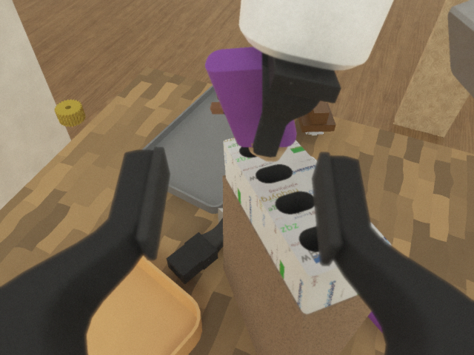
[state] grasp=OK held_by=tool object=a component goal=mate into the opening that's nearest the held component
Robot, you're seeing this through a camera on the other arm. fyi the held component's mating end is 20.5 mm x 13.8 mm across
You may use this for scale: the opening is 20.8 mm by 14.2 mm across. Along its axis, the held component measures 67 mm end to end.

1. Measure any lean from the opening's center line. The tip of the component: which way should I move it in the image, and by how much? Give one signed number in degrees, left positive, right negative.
11°
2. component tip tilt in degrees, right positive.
11
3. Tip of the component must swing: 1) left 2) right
1
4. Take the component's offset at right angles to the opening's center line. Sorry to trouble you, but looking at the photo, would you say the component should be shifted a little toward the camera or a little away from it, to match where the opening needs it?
toward
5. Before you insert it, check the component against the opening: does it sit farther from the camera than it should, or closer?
Farther
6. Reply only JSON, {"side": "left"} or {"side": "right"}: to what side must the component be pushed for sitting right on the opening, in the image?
{"side": "right"}
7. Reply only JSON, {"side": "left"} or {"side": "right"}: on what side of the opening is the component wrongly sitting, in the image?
{"side": "left"}
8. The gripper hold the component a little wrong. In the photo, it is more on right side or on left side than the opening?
Left side
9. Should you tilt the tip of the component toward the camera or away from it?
toward
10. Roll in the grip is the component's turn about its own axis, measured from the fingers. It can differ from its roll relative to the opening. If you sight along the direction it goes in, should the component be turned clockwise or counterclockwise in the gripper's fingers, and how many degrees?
Counterclockwise, 14 degrees
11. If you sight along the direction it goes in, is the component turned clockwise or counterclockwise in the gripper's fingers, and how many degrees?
Clockwise, 14 degrees
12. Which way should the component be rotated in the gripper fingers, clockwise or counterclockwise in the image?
Counterclockwise
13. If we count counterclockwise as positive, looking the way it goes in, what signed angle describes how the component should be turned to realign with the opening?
34°
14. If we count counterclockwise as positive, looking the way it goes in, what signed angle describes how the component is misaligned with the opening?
-34°
